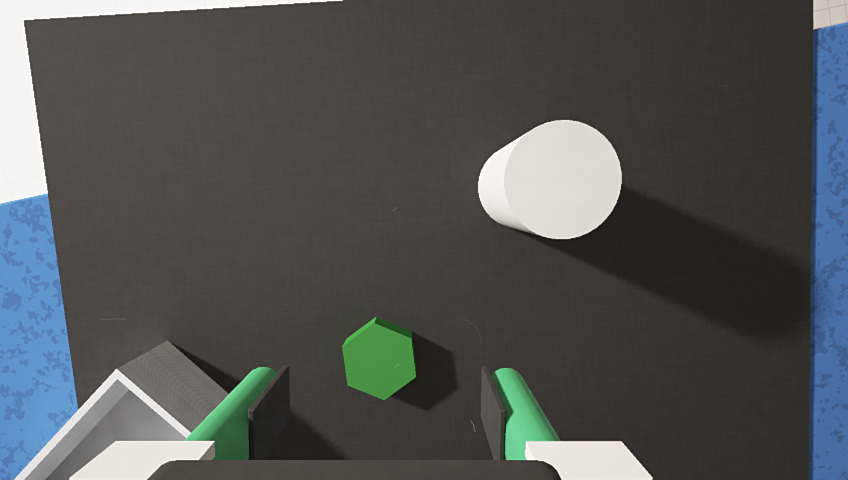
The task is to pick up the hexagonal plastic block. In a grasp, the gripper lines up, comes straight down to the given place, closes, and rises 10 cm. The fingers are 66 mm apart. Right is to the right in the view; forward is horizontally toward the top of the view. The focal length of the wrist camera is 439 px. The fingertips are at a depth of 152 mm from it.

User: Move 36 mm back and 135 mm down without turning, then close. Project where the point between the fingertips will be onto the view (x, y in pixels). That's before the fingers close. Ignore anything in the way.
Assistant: [400, 355]

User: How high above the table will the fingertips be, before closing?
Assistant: 7 mm

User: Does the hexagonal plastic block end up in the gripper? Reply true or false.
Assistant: false

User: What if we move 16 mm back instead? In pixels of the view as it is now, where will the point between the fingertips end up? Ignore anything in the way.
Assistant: [386, 436]

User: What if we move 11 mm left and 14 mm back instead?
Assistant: [353, 430]

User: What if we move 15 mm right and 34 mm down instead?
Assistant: [427, 356]

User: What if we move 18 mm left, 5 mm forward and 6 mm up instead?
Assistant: [330, 385]

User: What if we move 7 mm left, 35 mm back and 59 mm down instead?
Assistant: [380, 408]

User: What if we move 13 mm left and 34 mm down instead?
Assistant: [361, 356]

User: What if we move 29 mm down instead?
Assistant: [389, 360]

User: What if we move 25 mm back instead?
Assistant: [386, 460]
